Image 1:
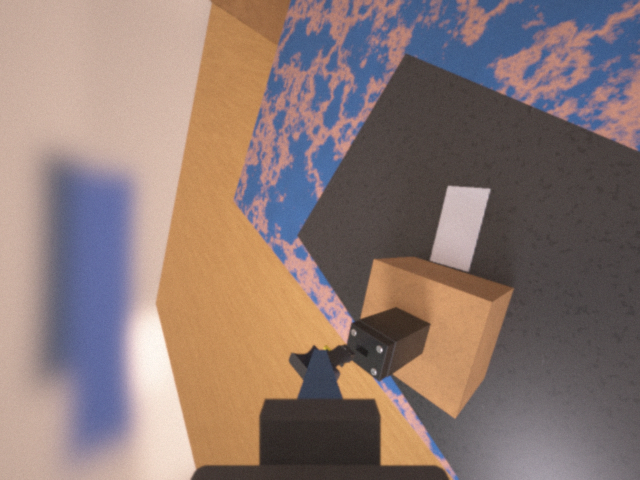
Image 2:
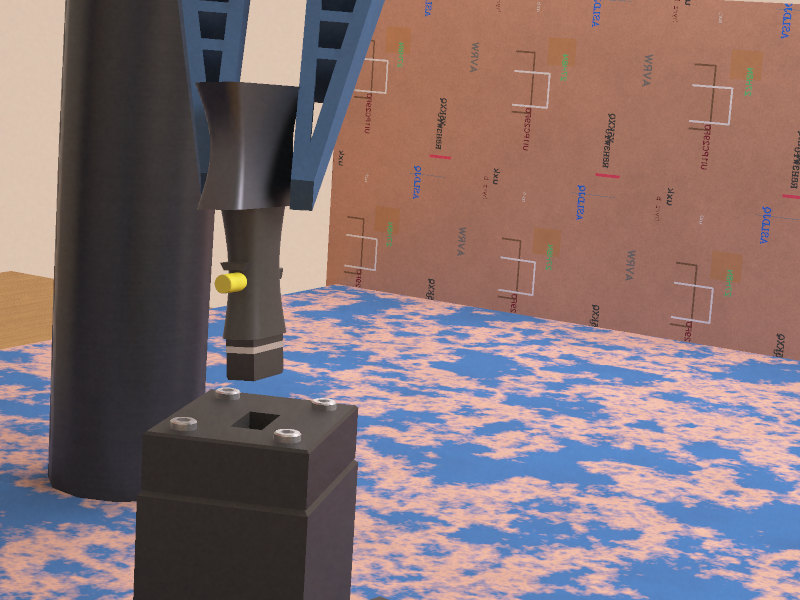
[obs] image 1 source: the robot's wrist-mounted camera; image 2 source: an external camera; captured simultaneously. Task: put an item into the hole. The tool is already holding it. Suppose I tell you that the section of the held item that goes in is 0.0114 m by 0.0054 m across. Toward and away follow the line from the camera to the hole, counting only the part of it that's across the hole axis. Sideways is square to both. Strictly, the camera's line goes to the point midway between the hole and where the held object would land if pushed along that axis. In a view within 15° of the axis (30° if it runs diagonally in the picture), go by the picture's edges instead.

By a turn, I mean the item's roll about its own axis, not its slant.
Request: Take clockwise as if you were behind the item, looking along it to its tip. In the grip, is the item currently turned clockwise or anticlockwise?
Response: Clockwise
